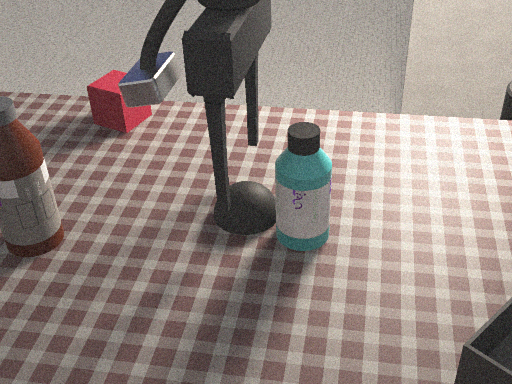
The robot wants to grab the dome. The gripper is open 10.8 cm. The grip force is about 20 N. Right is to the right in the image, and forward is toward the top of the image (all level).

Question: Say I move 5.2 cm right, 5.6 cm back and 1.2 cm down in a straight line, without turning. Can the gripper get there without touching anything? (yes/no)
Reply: yes
